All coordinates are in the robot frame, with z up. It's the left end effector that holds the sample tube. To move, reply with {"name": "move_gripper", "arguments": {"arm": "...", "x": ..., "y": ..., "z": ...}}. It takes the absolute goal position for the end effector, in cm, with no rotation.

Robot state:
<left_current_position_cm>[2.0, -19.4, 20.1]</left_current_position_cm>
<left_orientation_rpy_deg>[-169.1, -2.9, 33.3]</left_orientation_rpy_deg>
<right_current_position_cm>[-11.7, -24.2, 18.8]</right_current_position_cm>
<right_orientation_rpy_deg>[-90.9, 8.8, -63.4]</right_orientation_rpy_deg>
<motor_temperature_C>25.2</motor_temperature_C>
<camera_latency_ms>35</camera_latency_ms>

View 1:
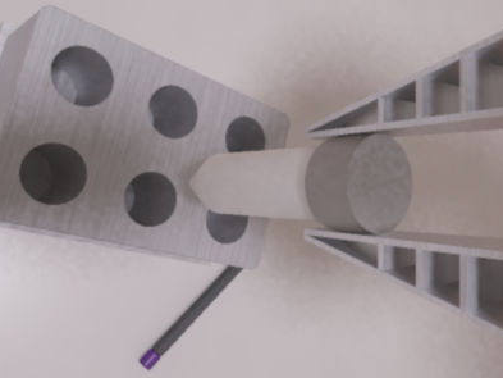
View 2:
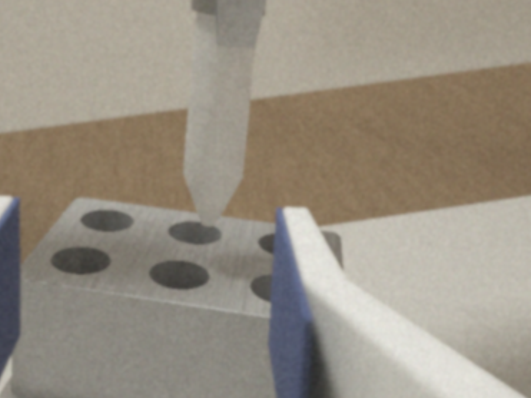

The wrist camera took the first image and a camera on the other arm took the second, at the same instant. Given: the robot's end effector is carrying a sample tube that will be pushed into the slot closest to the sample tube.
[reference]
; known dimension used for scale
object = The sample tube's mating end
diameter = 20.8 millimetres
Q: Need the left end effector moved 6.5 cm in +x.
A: {"name": "move_gripper", "arguments": {"arm": "left", "x": 8.5, "y": -19.4, "z": 20.1}}
